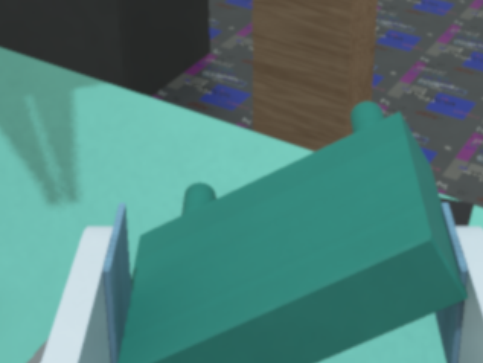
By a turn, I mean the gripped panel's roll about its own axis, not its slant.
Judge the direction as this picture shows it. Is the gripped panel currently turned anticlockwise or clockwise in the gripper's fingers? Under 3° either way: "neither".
Anticlockwise
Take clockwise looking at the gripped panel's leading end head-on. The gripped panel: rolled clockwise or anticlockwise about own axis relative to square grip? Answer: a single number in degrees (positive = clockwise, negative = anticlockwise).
29.0
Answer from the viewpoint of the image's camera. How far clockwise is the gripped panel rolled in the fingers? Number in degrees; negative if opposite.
-29.0
